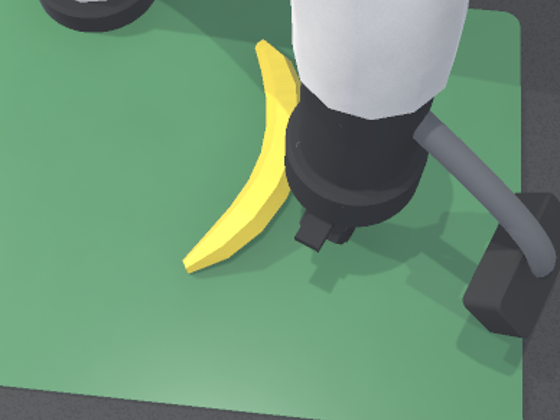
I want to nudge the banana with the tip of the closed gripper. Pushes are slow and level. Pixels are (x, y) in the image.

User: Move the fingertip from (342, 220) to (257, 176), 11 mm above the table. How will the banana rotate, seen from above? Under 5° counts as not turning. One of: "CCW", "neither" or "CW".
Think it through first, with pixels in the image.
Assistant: In the image, it goes mostly left.
The center of mass is at (267, 155).
The push's line passes below the center of mass.
Pushing left, below the center of mass, turns it clockwise.
Answer: CW
